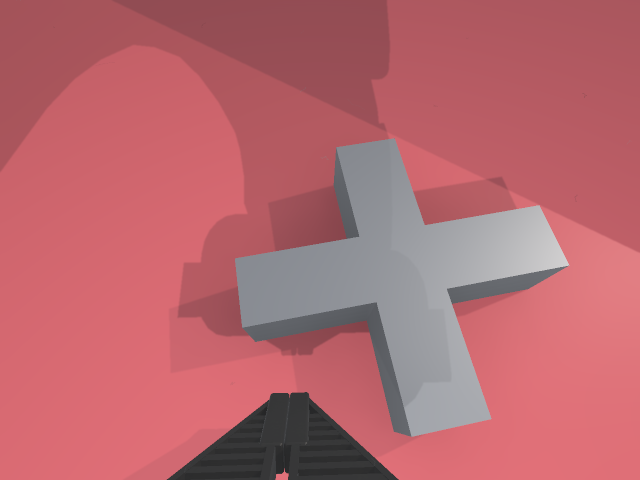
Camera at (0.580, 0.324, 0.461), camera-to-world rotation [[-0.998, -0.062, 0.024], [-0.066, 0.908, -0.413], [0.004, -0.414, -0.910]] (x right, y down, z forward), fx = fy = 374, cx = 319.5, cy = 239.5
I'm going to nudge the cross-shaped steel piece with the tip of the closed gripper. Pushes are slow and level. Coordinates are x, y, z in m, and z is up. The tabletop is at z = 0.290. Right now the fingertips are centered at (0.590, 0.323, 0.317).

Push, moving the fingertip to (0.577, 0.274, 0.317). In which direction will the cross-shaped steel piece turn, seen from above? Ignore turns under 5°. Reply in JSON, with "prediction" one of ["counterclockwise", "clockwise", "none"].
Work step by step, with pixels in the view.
The push goes from (290, 404) to (334, 276).
In the view, it goes mostly up.
The center of mass is at (394, 275). Projected to the push's height, it's at (399, 266).
The push's line passes left of the center of mass.
Pushing up, left of the center of mass, turns it clockwise.
Answer: {"prediction": "clockwise"}

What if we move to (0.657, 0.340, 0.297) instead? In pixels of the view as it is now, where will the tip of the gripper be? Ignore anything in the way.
(117, 442)

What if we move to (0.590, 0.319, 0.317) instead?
(291, 394)

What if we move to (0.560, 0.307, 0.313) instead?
(374, 364)
